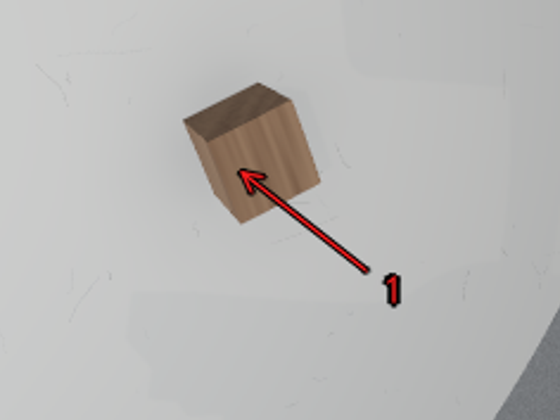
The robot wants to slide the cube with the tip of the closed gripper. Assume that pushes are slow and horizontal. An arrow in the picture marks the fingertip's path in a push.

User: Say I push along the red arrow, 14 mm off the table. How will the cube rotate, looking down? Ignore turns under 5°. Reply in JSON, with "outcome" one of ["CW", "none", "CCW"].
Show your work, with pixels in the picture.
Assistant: The push goes from (366, 270) to (242, 172).
In the picture, it goes mostly left.
The center of mass is at (250, 150).
The push's line passes below the center of mass.
Pushing left, below the center of mass, turns it clockwise.
Answer: {"outcome": "CW"}
